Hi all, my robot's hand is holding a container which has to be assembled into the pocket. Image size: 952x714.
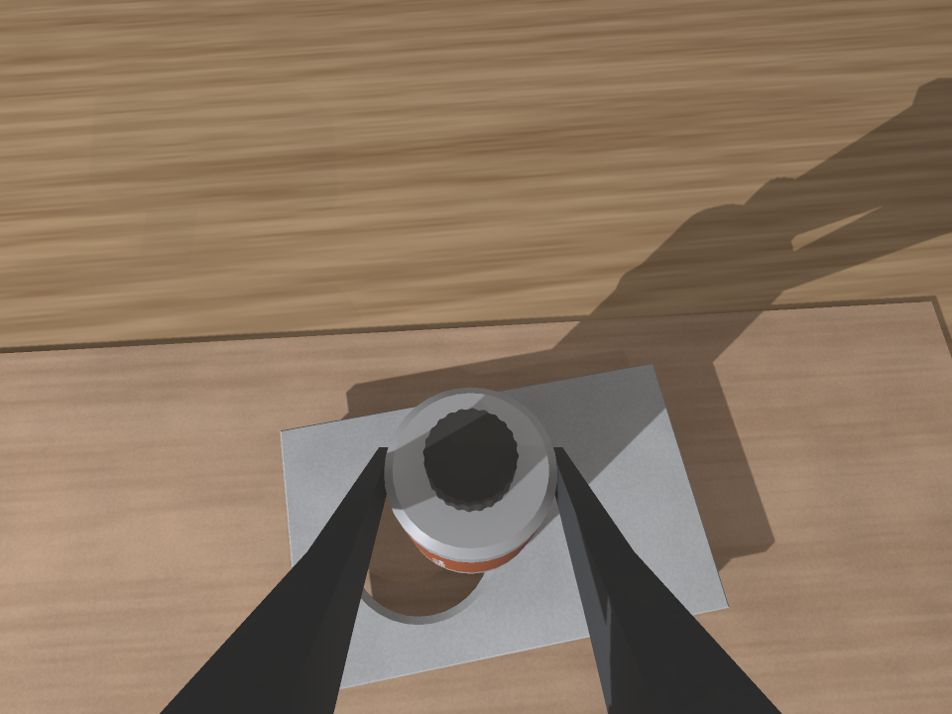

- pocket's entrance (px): (420, 540)
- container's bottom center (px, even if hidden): (470, 503)
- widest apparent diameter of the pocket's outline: 147 px
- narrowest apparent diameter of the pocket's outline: 141 px
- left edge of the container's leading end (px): (411, 503)
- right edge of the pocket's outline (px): (491, 540)
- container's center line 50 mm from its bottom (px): (470, 463)
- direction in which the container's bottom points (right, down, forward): [0.00, 0.37, 0.93]
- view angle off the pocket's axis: 8°
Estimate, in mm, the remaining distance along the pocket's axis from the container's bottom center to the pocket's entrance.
Can't tell exactly when looking along the axis: about 0 to 17 mm. A look from the side would settle it.
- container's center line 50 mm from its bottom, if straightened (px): (470, 463)
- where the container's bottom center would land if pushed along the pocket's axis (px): (470, 504)
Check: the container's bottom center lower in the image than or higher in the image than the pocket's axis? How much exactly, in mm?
higher, 9.5 mm
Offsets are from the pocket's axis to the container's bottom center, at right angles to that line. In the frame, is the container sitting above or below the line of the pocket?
Above
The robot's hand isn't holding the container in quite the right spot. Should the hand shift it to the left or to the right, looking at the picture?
It should shift it to the left.
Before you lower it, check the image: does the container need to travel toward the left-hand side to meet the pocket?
Yes
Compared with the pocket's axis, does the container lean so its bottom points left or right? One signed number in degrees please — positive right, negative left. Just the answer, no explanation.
0
